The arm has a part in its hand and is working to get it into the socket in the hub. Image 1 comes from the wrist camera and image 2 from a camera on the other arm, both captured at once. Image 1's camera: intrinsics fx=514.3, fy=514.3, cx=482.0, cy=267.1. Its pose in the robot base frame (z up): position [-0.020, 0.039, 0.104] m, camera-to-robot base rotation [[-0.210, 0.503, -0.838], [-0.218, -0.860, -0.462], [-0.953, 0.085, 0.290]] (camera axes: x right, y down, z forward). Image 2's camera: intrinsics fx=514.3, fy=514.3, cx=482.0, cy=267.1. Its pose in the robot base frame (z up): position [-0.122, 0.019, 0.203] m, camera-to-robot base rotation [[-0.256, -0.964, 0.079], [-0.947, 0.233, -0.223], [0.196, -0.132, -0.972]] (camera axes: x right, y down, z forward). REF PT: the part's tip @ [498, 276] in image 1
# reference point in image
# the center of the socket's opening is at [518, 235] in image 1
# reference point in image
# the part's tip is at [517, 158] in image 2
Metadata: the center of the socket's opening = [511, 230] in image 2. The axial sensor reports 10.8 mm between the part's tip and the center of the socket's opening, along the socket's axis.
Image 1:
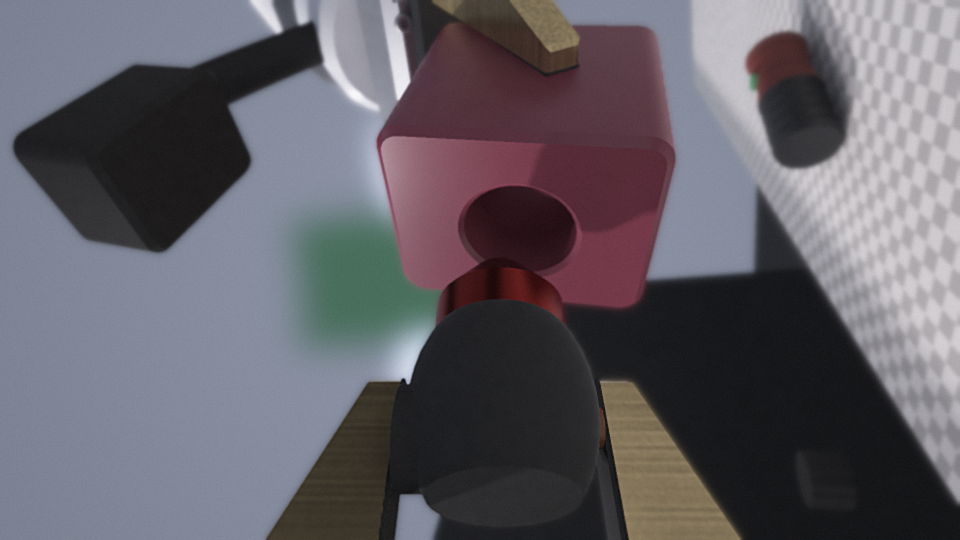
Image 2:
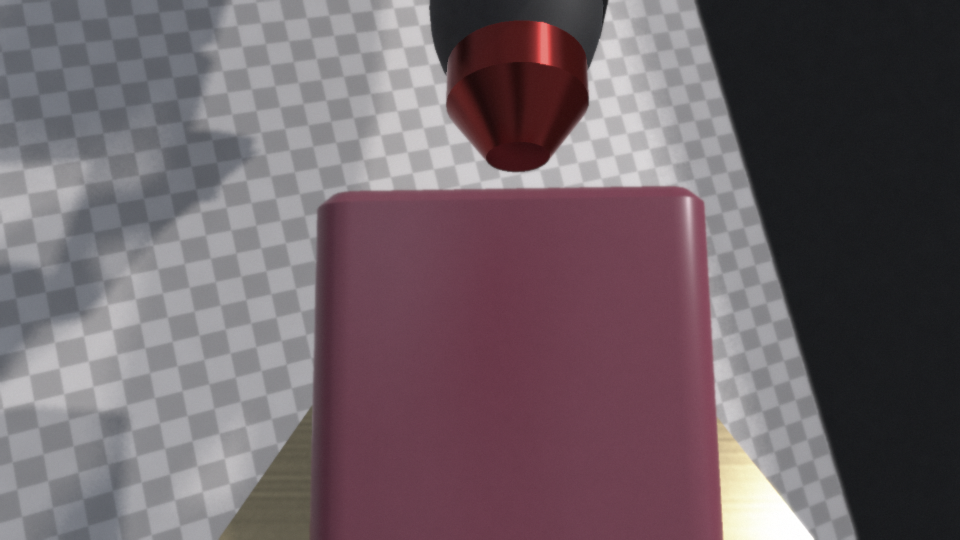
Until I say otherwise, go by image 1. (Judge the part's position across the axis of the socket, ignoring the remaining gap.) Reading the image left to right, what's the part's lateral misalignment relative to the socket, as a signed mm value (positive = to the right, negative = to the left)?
-2.2 mm
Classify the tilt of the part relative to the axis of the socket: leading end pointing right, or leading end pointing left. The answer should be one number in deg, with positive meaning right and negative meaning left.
-10
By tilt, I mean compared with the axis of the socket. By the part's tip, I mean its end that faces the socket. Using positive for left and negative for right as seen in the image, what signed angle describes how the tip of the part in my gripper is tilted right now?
10°
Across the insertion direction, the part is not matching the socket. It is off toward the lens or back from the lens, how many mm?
Back from the lens, 1.4 mm.
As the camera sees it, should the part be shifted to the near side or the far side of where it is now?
the near side
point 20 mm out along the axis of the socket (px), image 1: [503, 310]
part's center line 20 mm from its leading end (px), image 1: [500, 366]
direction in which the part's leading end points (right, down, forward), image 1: [0.01, -0.71, 0.70]
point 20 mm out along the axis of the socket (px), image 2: [509, 106]
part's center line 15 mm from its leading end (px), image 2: [516, 73]
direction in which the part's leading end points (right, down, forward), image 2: [0.00, 0.96, -0.27]
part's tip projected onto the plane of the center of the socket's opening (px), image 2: [519, 227]
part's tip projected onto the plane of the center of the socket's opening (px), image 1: [507, 238]
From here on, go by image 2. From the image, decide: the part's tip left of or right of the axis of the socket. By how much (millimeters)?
1.1 mm right
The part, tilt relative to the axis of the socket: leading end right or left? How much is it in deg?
0°
